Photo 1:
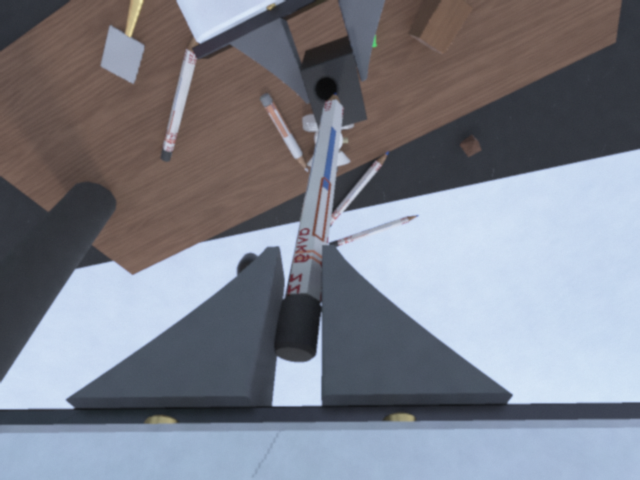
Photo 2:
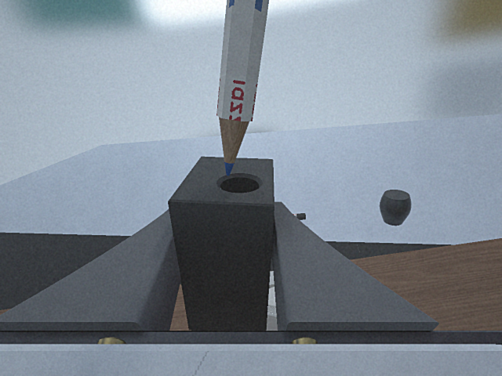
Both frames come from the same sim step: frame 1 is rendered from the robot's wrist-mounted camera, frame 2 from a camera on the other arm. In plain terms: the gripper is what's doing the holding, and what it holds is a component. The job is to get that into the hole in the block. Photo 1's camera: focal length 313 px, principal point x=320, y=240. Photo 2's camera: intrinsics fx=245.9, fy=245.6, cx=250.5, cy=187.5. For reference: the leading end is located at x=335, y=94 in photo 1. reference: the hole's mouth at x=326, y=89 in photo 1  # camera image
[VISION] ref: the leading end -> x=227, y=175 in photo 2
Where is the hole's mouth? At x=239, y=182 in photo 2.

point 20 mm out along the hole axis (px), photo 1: x=326, y=101
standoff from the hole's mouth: 1 mm
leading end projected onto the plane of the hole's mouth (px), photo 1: x=335, y=93
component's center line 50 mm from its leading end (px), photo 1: x=327, y=144
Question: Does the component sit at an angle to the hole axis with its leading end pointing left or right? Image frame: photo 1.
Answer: right
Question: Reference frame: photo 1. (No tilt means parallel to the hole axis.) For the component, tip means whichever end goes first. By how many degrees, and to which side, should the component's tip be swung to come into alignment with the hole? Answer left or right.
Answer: 5.2 degrees, left
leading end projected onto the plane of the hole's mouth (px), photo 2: x=228, y=177
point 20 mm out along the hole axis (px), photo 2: x=239, y=116
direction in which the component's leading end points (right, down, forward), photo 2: [-0.14, 0.92, 0.36]
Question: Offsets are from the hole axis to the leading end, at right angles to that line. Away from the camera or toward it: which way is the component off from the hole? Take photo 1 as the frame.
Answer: away
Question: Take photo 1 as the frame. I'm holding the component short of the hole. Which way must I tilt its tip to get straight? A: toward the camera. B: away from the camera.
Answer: B
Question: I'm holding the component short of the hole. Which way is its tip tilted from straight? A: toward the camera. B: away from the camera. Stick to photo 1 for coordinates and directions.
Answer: A
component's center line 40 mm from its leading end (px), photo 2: x=244, y=32
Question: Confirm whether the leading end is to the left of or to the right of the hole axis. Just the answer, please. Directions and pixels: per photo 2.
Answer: left
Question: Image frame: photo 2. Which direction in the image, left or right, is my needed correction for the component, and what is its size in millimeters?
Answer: Right, 4 mm
